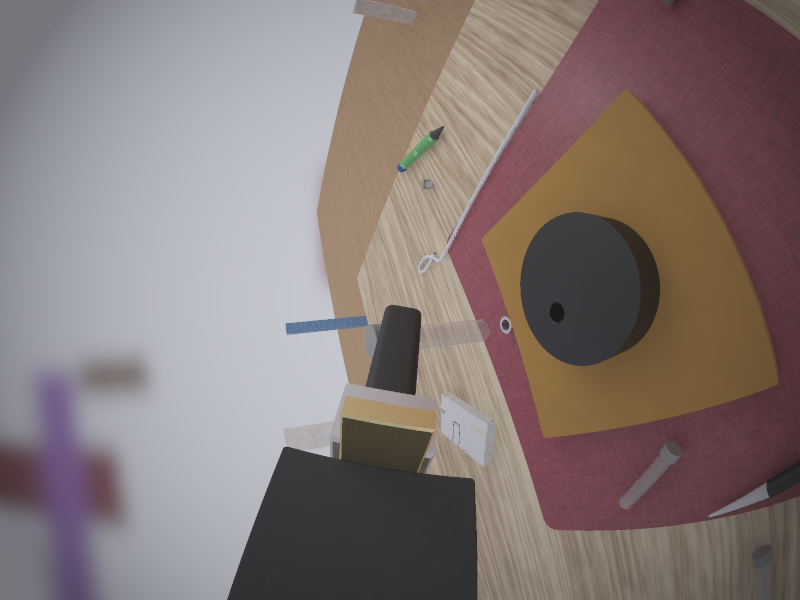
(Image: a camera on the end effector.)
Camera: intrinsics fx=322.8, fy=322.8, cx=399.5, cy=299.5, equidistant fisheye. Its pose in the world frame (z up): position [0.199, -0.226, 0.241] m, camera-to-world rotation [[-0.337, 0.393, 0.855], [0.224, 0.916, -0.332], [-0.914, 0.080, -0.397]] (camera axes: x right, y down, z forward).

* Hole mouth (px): [555, 312]
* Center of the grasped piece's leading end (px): [483, 330]
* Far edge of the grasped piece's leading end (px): [476, 331]
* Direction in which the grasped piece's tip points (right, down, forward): [0.89, -0.02, 0.46]
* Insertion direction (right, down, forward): [0.91, -0.08, 0.40]
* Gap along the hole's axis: 67 mm
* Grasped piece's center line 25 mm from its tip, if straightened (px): [448, 336]
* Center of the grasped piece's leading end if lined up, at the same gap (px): [485, 324]
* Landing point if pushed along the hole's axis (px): [553, 317]
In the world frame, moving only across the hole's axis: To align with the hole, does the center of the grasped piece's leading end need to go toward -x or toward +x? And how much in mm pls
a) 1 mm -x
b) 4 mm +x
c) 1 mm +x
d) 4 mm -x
d
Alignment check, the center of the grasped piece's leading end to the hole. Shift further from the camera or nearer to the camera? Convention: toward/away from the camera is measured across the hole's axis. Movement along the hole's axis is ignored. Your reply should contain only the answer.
Nearer
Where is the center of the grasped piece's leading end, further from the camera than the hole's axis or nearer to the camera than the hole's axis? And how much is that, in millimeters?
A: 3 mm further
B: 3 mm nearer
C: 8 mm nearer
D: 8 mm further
A
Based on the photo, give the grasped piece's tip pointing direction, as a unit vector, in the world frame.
[0.08, 0.02, -1.00]
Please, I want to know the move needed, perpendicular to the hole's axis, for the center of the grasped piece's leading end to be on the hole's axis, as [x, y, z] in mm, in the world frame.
[-3.7, -2.4, 0.0]
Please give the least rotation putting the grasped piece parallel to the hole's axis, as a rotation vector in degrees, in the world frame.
[-1, 5, 0]
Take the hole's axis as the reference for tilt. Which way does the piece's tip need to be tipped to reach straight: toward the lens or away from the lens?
Toward the lens, by 4°.
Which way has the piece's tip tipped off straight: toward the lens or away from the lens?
Away from the lens, by 4°.
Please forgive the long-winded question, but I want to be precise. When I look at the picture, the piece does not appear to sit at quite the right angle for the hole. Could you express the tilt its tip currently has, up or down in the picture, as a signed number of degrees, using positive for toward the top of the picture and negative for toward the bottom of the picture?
-2°
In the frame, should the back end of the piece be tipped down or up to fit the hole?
down
